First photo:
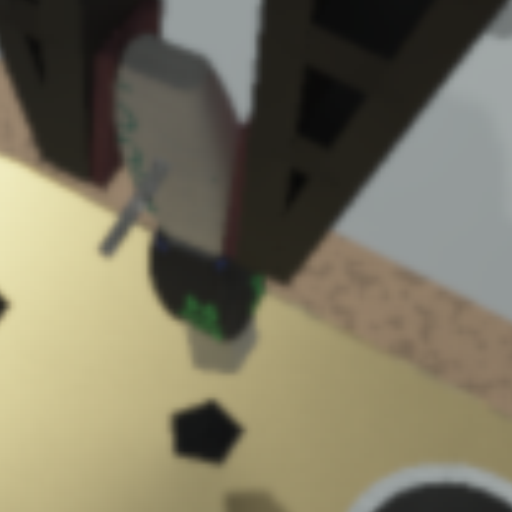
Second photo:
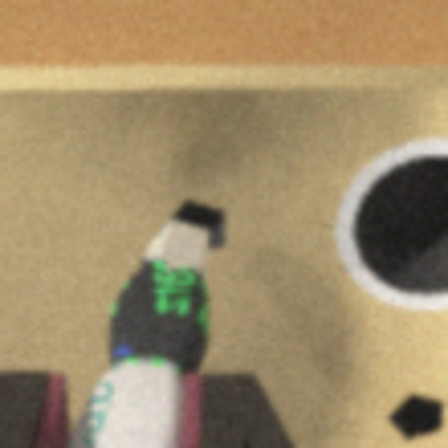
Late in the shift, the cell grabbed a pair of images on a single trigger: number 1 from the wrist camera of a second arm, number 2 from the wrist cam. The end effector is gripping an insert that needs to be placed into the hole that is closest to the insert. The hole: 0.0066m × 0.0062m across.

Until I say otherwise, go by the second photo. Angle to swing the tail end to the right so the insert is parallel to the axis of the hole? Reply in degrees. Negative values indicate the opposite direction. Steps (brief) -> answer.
Tip at [182, 244]
20 mm back along its center line: [144, 386]
If it were straight, that would be at [174, 360]
The difference has a component of 28.3 px to the left
At about 11.8 px/mm, that's 28.3 / 11.8 = 2.4 mm
Its tail end leans asin(2.4 / 20) = 7° that way, so its tip points to the right
Answer: 7
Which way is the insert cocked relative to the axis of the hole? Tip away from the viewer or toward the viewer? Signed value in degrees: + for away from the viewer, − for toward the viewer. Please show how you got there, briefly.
If it were straight, the insert would be seen about 29° from end-on
It's seen about 39° from end-on
Its tail end leans 39 - 29 = 10° away from the viewer, so its tip points toward the viewer
Answer: -10
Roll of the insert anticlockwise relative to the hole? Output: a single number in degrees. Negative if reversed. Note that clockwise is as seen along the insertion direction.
0
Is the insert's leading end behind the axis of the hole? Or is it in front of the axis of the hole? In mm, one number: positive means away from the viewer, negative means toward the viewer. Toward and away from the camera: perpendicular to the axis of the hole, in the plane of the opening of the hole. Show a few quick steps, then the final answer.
The second photo: tip at [182, 244], hole at [197, 228]
The first photo: tip at [221, 347], hole at [204, 432]
Let g be the gap along the axis, d the offset away from the second photo's camera, and s the offset to the right in the second photo
s ≈ -1.3 mm
In the second photo it looks 1.6 mm out along the axis: 0.48 g + 0.88 d + 0.01 s = 1.6
In the first photo it looks 7.4 mm out along the axis: 0.5 g - 0.77 d - 0.38 s = 7.4
Solving: g = 9.0 mm, d = -3.1 mm
Answer: -3.1
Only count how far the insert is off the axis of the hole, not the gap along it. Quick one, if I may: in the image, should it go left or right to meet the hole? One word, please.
right
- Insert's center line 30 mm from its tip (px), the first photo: [182, 143]
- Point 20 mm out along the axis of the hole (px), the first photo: [227, 307]
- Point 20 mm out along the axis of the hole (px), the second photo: [191, 333]
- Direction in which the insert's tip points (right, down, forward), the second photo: [0.13, -0.56, 0.82]
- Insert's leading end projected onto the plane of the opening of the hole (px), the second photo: [186, 202]
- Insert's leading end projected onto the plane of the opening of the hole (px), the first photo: [212, 401]
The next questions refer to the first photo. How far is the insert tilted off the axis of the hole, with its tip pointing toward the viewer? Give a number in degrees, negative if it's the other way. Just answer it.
-5
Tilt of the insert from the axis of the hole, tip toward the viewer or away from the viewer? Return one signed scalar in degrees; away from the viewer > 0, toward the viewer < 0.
5
